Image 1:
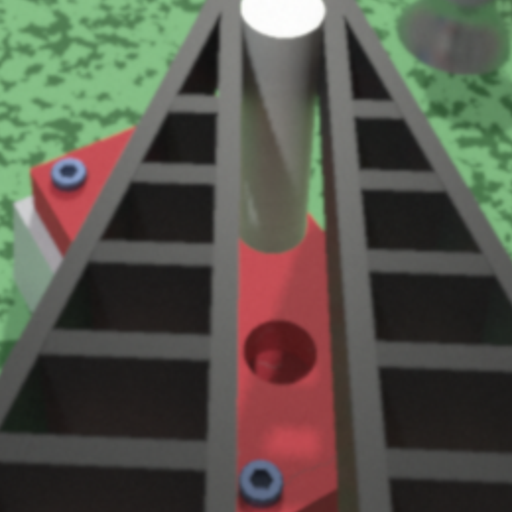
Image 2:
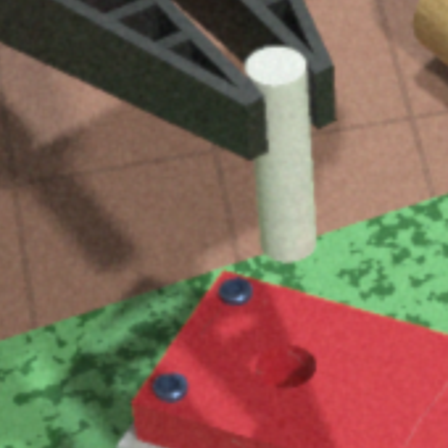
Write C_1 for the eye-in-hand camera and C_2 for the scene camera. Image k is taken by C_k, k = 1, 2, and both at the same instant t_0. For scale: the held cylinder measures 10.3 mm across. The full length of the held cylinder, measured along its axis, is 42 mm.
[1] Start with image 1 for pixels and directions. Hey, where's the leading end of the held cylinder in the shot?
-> (270, 225)
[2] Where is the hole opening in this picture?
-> (280, 351)
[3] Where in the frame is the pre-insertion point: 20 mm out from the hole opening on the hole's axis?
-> (285, 272)
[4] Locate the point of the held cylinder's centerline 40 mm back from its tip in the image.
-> (282, 19)
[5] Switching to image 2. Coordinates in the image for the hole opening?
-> (286, 366)
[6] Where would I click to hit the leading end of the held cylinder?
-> (288, 242)
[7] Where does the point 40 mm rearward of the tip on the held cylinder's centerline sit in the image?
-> (276, 74)
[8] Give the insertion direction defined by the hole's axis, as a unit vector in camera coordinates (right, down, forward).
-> [-0.05, 0.70, 0.71]
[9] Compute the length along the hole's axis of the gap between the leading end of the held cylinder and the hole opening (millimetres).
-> 31.0 mm
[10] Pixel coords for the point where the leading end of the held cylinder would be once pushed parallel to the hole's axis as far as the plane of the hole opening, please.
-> (296, 360)
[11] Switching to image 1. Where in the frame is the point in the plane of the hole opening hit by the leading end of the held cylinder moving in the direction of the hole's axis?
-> (263, 352)
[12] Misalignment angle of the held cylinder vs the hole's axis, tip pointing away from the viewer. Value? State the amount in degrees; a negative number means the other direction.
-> 0
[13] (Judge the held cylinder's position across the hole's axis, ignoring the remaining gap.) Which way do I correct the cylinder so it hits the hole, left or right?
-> right
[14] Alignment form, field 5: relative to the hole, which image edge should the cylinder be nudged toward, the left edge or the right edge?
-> Right edge
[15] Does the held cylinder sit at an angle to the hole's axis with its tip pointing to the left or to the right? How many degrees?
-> 0°
